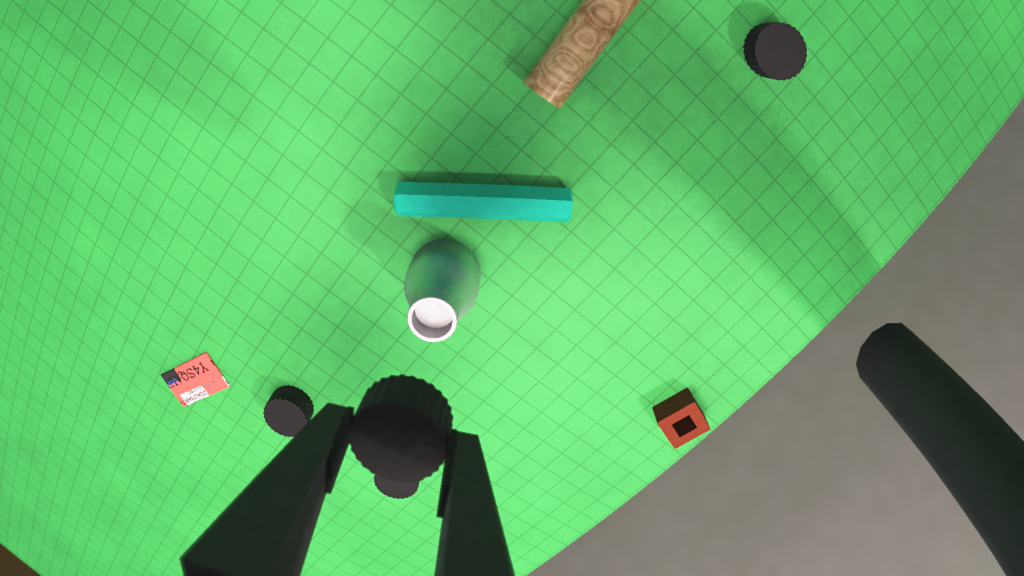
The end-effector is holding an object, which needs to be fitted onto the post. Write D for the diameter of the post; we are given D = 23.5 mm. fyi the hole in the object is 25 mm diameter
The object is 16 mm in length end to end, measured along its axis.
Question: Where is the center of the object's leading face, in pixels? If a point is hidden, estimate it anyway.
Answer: [406, 415]

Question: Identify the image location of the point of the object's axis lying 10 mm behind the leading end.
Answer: [400, 433]

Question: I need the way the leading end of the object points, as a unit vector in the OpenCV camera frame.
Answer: [0.04, -0.36, 0.93]

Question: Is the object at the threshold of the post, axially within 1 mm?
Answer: no

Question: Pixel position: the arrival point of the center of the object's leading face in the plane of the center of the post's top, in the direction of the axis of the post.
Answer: [438, 297]

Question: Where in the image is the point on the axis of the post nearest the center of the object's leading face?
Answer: [399, 443]

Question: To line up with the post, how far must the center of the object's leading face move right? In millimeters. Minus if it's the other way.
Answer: 0.0

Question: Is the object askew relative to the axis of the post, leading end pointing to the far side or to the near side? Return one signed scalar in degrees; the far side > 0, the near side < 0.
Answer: 2

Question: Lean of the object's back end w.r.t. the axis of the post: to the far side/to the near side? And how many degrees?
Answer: 2° to the near side

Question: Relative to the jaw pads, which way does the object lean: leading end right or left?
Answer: right

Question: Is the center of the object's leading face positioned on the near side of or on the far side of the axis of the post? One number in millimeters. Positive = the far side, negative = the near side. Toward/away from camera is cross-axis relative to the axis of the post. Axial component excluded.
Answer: -12.3

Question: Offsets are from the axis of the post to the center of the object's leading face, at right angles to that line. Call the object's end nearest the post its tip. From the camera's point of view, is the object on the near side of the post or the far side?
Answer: The near side.

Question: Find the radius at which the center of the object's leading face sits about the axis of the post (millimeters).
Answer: 12.3
